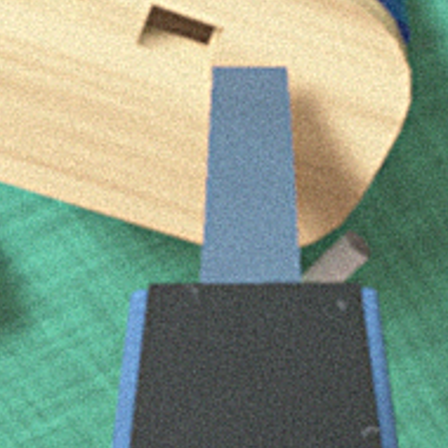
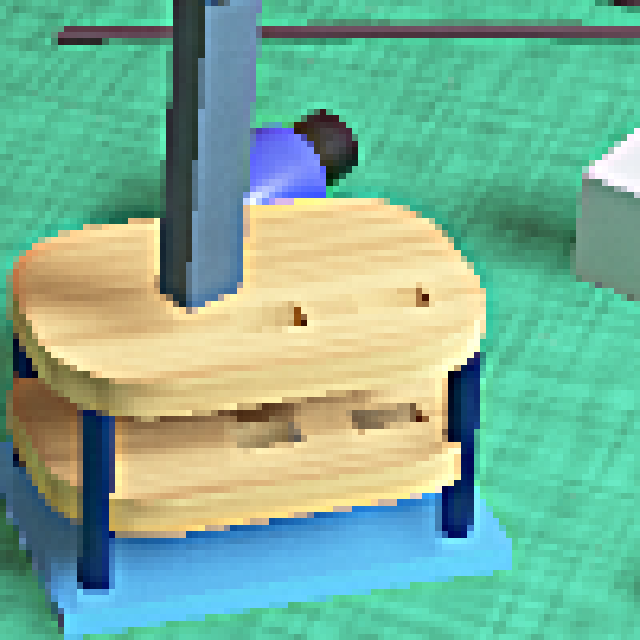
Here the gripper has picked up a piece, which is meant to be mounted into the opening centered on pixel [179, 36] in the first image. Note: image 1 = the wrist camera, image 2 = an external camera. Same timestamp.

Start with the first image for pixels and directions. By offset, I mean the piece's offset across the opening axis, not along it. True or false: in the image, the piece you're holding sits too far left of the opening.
False

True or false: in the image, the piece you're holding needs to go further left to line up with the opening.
True

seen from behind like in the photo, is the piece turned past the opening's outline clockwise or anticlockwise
anticlockwise

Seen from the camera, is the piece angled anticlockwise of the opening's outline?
Yes

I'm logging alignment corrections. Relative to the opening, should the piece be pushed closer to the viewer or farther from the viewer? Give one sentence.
It should be pushed closer to the viewer.

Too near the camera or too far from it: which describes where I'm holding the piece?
Too far from it.

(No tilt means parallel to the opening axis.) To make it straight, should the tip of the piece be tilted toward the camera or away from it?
The tip should be tilted 5° toward the camera.

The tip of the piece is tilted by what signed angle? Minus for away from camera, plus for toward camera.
-5°

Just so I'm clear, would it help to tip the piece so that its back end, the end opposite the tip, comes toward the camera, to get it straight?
No
